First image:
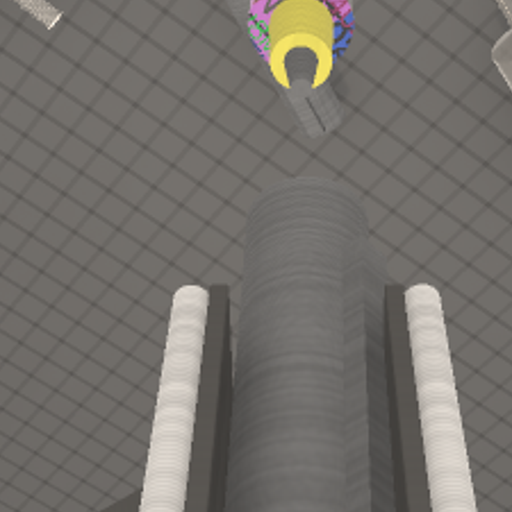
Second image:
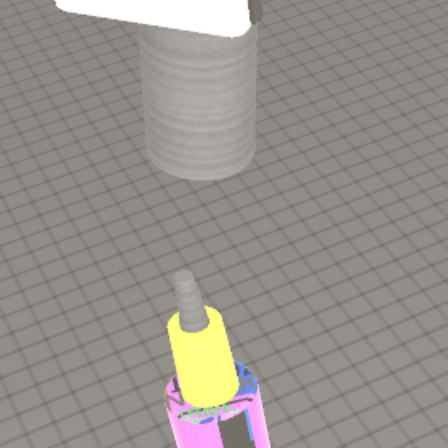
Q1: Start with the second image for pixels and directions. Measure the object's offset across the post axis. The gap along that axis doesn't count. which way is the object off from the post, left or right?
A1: right
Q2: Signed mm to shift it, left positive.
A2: 6 mm
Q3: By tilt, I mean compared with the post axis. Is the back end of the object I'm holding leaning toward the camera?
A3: Yes.
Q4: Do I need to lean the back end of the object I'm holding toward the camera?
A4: No.
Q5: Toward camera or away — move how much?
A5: 4 mm away from the camera.
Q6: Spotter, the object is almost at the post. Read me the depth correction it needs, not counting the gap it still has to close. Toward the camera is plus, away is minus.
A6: -4 mm
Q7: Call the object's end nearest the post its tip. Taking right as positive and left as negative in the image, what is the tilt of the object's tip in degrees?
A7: -8°
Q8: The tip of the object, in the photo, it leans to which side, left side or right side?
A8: left
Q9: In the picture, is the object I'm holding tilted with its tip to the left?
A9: Yes
